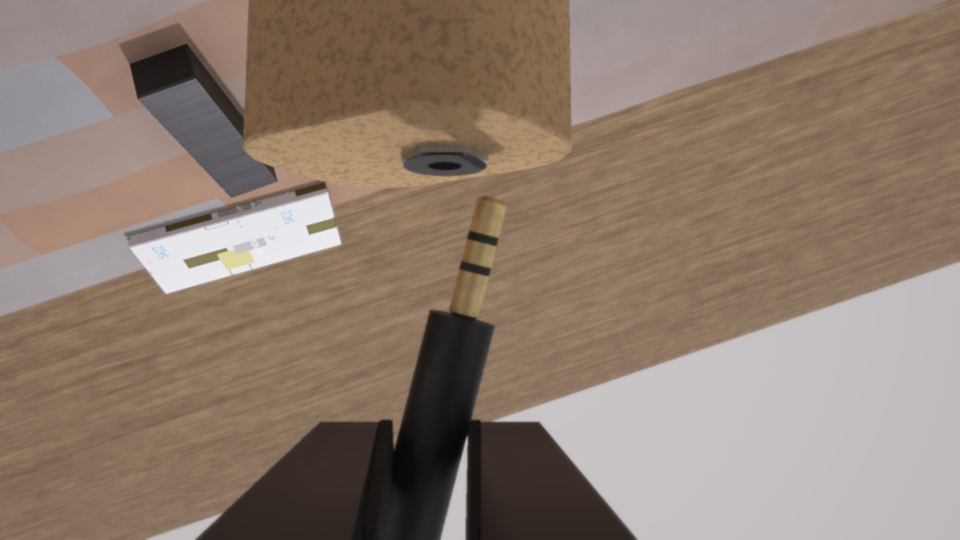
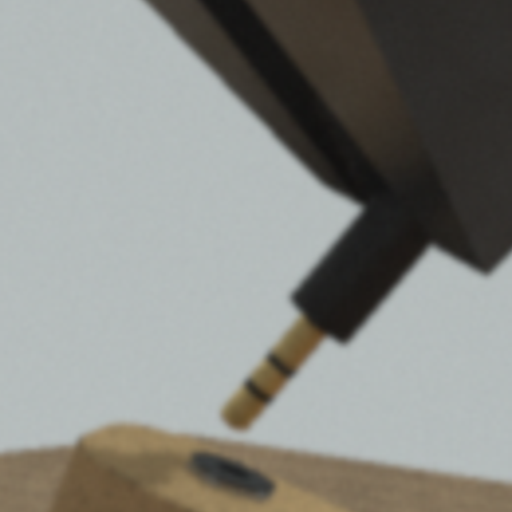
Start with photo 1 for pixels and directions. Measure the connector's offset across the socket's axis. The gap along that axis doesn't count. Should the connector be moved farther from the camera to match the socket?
No
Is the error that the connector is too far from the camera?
Yes
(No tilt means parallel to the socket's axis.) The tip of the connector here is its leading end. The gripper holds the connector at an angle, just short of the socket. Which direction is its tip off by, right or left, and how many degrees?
Right, 14 degrees
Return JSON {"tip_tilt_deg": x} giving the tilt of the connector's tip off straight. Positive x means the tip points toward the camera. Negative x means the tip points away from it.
{"tip_tilt_deg": 10}
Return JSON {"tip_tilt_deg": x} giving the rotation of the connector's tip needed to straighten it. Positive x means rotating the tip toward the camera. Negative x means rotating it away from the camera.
{"tip_tilt_deg": -10}
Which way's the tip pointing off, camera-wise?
Toward the camera.
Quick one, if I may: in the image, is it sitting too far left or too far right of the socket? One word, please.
right
